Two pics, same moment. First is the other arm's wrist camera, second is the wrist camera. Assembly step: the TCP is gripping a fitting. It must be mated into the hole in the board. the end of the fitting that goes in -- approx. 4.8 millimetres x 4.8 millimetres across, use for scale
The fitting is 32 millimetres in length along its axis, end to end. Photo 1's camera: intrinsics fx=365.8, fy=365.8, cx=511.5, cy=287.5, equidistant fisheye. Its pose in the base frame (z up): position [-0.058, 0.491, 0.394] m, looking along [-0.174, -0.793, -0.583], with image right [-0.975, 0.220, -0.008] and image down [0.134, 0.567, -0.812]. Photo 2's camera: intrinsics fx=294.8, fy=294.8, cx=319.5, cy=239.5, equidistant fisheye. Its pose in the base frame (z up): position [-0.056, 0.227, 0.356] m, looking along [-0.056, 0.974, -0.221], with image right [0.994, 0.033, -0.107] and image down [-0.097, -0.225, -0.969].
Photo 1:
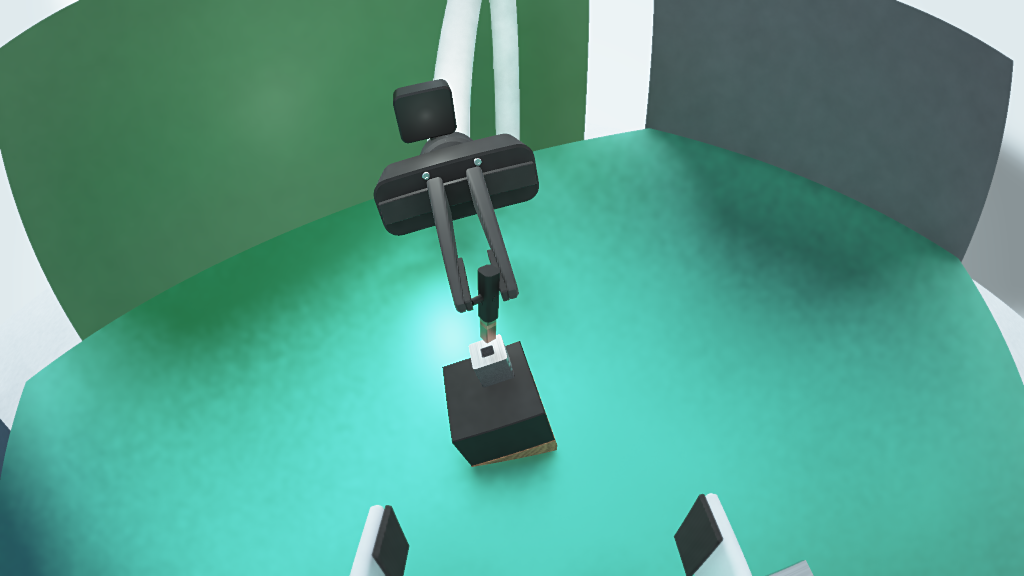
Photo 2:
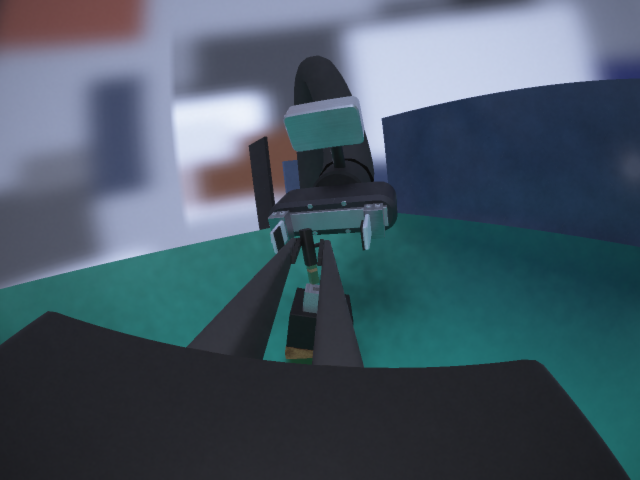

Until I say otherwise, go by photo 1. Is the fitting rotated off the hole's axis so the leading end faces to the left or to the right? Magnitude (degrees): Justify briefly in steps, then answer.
Leading end at [487, 338]
30 mm back along its center line: [488, 274]
If it were straight, that would be at [463, 279]
The difference has a component of 25.3 px to the right
At about 2.91 px/mm, that's 25.3 / 2.91 = 8.7 mm
Its rear end leans asin(8.7 / 30) = 17° that way, so its leading end points to the left
Answer: 17° left
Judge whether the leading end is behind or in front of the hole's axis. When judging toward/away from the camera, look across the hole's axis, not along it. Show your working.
Photo 1: leading end at [487, 338], hole at [487, 351]
Photo 2: leading end at [314, 282], hole at [317, 289]
Let g be the gap along the axis, d the offset away from photo 1's camera, and s the offset to the right in photo 1
s ≈ 2.3 mm
In photo 1 it looks 4.7 mm out along the axis: 0.7 g + 0.71 d - 0.01 s = 4.7
In photo 2 it looks 3.4 mm out along the axis: 0.92 g - 0.38 d - 0.05 s = 3.4
Solving: g = 4.7 mm, d = 2.1 mm
Answer: Behind
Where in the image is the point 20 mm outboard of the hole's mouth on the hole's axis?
[471, 315]
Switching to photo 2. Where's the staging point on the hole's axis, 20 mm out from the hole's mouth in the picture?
[321, 257]
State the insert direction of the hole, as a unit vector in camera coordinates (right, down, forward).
[-0.14, 0.96, 0.23]
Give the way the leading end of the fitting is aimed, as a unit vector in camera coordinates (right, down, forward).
[0.16, 0.97, 0.20]
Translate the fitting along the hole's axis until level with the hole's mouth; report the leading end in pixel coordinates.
[313, 290]
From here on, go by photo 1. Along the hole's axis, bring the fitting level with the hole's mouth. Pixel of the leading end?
[491, 345]
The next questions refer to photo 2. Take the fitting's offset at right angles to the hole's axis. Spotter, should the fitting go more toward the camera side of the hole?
No
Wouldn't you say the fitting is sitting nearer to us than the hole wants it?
Yes
